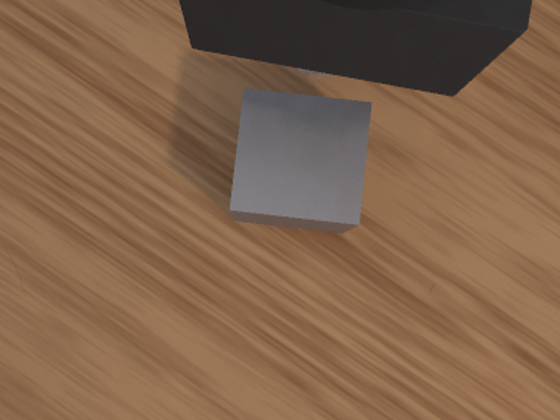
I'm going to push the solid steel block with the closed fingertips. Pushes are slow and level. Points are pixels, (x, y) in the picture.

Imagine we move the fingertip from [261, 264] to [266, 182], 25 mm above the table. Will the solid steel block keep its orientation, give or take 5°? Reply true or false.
false

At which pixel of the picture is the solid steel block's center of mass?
[297, 166]
